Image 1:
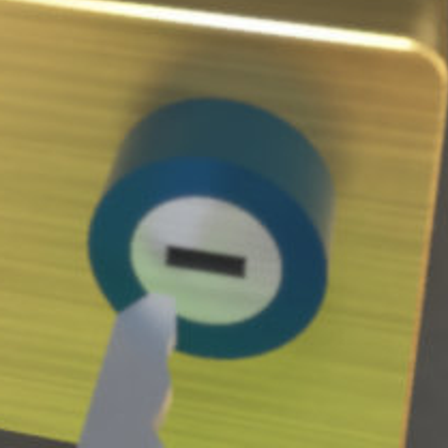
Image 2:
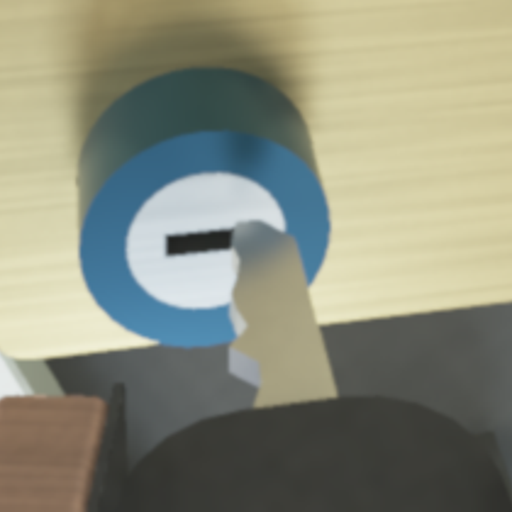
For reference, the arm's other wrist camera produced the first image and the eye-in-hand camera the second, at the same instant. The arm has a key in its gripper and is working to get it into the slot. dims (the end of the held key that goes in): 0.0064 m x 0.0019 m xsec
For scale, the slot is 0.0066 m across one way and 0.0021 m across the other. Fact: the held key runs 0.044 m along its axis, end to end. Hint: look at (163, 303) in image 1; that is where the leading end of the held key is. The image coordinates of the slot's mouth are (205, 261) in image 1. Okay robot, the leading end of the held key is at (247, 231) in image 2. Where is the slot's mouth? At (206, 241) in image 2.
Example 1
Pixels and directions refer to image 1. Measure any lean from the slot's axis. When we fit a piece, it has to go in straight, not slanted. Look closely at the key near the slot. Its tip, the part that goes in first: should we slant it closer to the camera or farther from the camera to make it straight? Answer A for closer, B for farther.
B
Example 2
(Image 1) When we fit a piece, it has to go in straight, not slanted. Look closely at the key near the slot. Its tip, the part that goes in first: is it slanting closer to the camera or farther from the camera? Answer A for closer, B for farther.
A
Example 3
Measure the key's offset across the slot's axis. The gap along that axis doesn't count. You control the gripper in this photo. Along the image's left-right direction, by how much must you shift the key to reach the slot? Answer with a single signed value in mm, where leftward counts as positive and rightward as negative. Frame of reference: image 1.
-2.4 mm
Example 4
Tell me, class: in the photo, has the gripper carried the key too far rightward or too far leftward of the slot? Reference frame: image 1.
It has carried it too far leftward.
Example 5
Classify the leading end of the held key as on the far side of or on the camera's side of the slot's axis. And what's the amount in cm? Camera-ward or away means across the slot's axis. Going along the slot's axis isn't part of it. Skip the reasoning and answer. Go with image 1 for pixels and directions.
0.31 cm to the far side
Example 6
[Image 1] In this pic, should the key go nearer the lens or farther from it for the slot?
Nearer
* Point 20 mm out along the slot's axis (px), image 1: (159, 443)
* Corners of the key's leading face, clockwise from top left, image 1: (151, 292), (174, 296), (174, 314), (151, 310)
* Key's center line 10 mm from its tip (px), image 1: (137, 400)
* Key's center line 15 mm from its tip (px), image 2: (275, 357)
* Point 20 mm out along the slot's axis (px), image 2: (235, 438)
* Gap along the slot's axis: 0.27 cm
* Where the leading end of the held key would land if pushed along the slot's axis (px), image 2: (243, 208)
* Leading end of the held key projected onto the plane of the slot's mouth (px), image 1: (169, 281)
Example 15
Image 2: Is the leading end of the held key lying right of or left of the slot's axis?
Right
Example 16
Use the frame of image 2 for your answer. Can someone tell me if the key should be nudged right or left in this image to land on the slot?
It should be nudged left.
